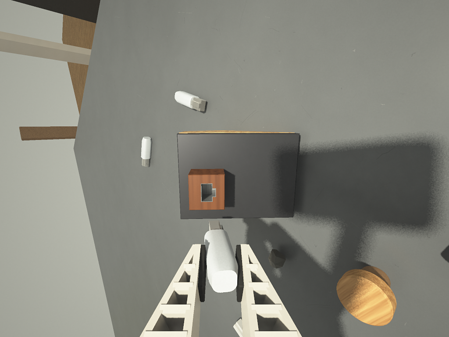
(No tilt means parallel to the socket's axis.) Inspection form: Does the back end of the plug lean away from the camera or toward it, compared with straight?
The back end leans 2° toward the camera.
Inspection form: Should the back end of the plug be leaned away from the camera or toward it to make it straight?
The back end should be leaned 2° away from the camera.
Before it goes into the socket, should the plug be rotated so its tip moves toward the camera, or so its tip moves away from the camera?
It should be rotated so its tip moves toward the camera.
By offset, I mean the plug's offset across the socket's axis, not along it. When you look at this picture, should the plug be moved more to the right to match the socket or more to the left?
left
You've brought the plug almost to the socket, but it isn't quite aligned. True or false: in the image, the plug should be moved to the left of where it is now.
True
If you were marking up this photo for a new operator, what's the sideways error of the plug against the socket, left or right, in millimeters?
Right, 5.6 mm
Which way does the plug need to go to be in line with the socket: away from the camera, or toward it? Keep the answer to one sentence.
It needs to go toward the camera.
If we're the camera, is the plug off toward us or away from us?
away from us
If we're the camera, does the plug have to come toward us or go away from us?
toward us
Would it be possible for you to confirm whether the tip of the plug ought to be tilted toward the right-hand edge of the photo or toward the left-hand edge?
It ought to be tilted toward the right-hand edge.
